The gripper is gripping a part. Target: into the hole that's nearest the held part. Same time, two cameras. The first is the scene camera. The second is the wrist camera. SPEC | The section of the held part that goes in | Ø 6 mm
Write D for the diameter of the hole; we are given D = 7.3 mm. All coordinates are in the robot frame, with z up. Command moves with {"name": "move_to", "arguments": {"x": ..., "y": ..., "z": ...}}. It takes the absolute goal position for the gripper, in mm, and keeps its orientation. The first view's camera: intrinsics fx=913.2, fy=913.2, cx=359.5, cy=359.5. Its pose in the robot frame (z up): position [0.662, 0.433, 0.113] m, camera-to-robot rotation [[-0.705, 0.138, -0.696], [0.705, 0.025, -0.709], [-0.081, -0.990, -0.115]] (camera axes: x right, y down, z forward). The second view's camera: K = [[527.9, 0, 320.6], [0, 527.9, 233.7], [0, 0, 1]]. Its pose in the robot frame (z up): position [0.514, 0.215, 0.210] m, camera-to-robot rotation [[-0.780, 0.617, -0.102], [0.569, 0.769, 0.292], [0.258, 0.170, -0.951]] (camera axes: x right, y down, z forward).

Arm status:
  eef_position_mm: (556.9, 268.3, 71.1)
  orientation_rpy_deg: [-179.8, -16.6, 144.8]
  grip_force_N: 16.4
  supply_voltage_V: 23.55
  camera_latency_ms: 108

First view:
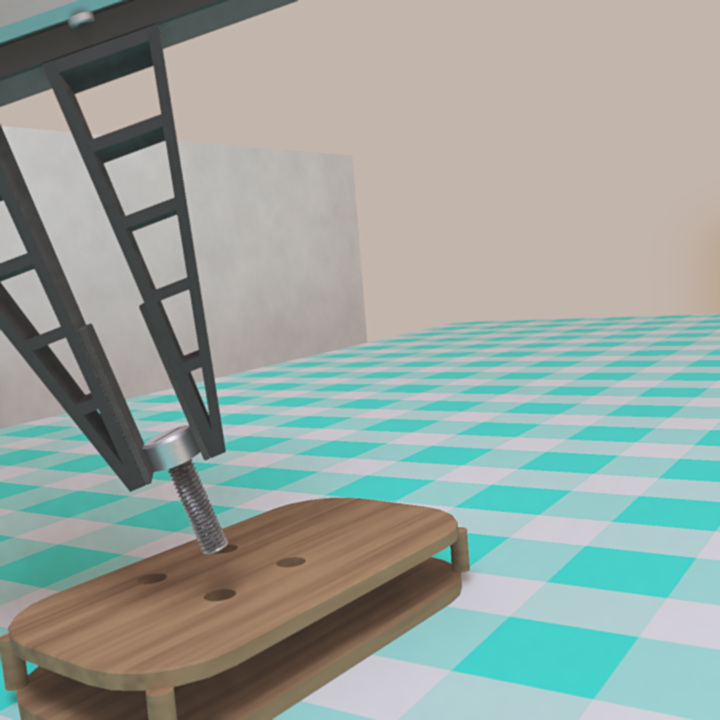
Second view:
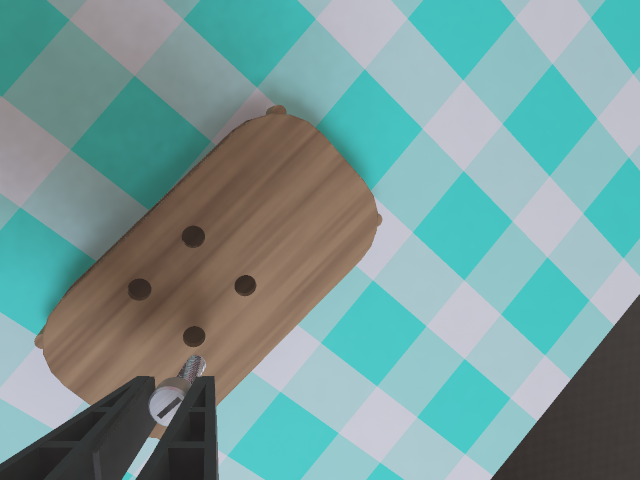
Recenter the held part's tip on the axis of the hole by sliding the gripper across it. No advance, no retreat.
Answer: {"name": "move_to", "arguments": {"x": 554.7, "y": 264.9, "z": 71.1}}
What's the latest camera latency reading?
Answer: 108 ms
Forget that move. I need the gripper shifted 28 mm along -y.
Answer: {"name": "move_to", "arguments": {"x": 556.9, "y": 240.3, "z": 71.1}}
